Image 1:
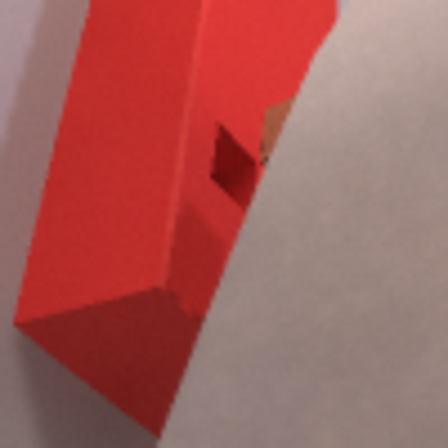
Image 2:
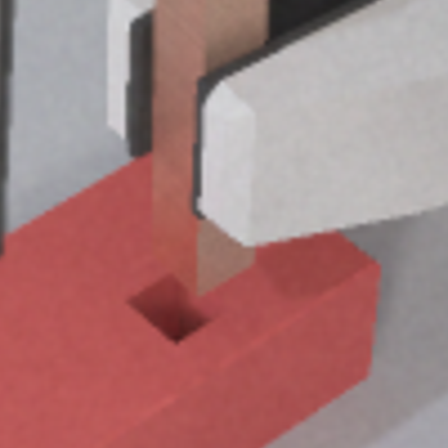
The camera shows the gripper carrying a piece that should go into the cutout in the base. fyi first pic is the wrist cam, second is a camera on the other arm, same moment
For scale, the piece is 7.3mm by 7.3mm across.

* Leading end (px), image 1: [279, 159]
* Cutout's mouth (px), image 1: [235, 170]
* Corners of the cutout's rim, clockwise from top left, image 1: [218, 120], [257, 164], [252, 220], [211, 177]
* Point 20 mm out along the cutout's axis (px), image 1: [410, 111]
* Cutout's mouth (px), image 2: [178, 304]
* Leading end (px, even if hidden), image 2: [202, 260]
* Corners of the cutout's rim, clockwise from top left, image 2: [124, 301], [181, 266], [231, 308], [175, 344]
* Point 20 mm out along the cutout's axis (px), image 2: [184, 162]
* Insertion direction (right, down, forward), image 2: [-0.01, 0.79, 0.62]
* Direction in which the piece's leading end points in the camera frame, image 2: [0.01, 0.73, 0.69]
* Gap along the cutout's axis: 6.2 mm
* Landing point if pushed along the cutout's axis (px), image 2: [200, 303]
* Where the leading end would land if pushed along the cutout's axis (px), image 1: [226, 176]

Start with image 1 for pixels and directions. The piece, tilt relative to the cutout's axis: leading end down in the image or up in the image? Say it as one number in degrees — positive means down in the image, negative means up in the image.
5.3

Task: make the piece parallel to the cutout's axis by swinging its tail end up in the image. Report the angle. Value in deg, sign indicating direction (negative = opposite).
-5.3

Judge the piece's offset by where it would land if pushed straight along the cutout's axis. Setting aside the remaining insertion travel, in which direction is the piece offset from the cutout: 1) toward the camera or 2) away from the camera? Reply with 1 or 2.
1

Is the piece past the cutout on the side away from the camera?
No
